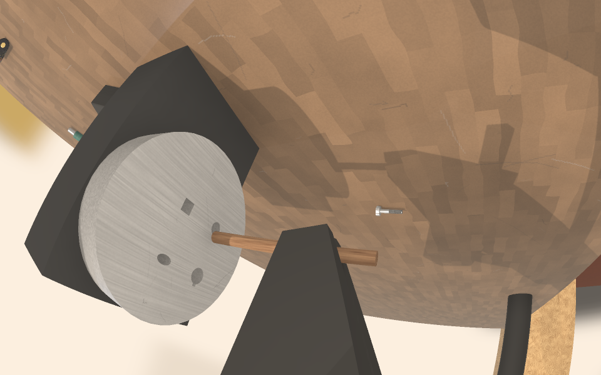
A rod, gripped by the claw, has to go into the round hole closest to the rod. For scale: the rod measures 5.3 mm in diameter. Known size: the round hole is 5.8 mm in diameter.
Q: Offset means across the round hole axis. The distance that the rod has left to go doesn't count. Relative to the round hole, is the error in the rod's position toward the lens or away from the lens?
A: Toward the lens

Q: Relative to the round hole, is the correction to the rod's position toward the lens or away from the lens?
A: Away from the lens

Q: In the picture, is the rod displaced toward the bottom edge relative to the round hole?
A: Yes

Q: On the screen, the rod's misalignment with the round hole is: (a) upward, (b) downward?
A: (b) downward

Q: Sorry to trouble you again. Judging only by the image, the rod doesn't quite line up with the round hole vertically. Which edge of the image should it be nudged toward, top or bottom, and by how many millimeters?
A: Top, 4 mm

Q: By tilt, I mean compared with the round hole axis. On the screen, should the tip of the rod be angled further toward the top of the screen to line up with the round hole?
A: Yes

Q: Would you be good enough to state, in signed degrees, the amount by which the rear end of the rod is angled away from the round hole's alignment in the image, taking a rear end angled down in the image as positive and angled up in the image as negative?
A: -3°
